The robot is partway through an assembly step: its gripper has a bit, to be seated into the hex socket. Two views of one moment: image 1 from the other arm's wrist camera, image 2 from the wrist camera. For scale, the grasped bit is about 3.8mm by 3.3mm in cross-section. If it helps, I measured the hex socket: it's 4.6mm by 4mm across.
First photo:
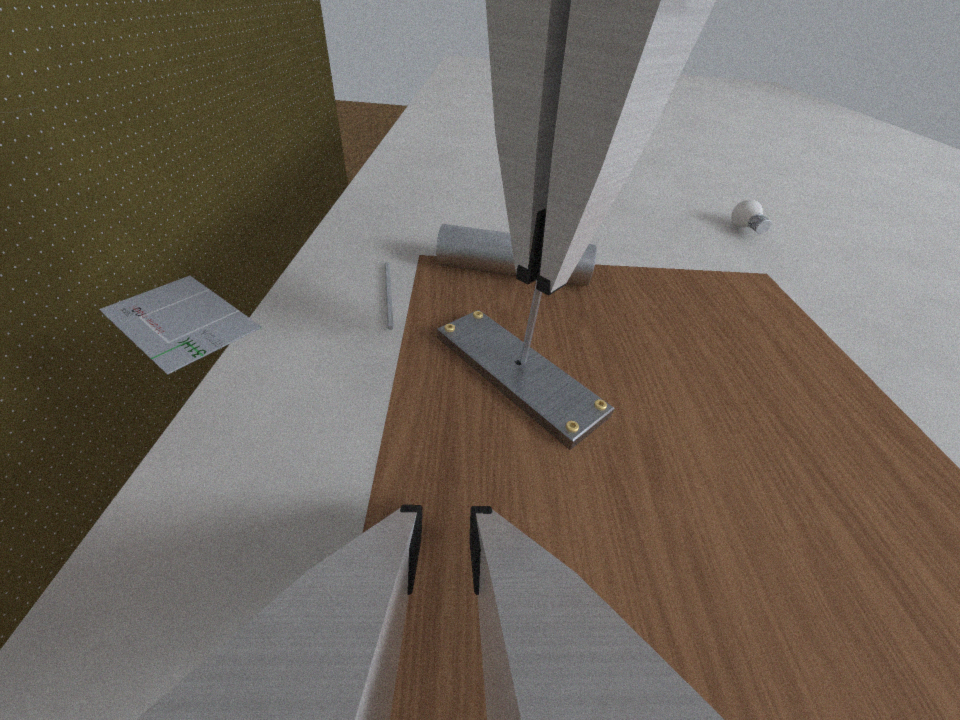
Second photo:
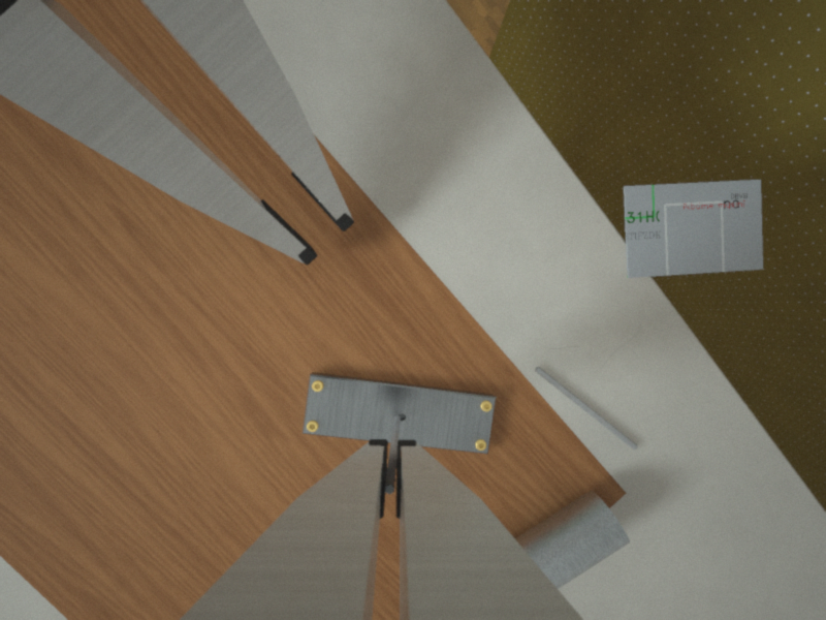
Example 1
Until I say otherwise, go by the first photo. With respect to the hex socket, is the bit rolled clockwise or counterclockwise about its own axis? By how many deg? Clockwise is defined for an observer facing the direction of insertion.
Hard to tell from this view: probably between 10 degrees clockwise and 27 degrees counterclockwise. I'd look again from closer, or from another side.
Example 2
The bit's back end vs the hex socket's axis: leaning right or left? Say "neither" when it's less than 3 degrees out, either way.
neither
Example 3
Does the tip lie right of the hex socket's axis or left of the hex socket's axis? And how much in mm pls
Right, 2.3 mm
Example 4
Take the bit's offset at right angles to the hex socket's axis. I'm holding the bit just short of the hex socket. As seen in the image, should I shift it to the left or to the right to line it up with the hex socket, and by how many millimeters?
To the left, 2.3 mm
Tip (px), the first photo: x=523, y=361
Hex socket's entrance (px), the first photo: x=518, y=362
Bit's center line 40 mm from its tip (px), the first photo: x=535, y=302
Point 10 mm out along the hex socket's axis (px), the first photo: x=521, y=349
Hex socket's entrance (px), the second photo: x=402, y=417
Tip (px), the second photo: x=397, y=418
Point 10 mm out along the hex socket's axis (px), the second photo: x=402, y=423
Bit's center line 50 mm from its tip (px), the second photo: x=393, y=454
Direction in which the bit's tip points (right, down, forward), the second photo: [-0.03, -0.03, 1.00]
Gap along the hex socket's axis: 2.6 mm
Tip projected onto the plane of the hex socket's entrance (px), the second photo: x=397, y=417
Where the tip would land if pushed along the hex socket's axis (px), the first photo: x=522, y=365
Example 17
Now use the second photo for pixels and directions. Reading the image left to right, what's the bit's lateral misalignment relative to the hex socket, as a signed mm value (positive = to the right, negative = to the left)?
-2.8 mm
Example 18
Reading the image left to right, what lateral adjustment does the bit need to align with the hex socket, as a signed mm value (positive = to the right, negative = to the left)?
+2.8 mm
